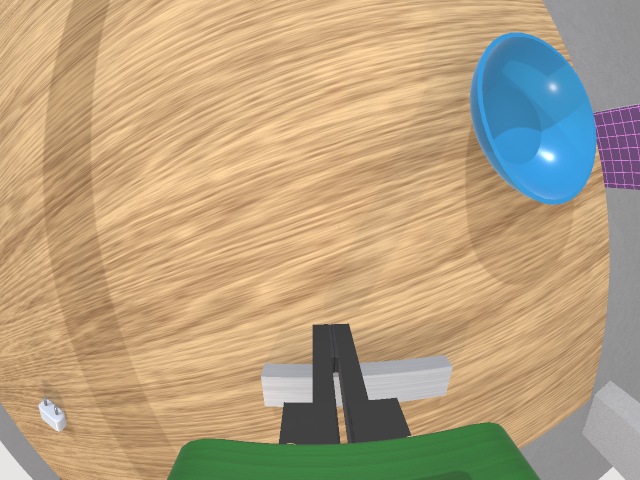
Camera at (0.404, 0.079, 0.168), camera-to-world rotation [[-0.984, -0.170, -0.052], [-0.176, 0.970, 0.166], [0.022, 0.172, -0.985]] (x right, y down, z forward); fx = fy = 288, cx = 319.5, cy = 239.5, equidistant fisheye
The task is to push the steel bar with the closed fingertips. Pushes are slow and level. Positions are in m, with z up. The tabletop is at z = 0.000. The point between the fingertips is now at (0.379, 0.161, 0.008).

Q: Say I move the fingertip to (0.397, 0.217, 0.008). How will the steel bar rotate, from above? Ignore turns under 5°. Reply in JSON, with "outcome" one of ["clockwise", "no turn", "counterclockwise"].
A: {"outcome": "counterclockwise"}

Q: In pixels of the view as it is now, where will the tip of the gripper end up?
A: (290, 394)

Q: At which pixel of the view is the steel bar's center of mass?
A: (358, 384)

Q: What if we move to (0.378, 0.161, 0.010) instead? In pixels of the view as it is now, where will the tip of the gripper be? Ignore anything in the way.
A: (333, 333)

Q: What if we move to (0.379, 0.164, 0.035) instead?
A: (333, 358)
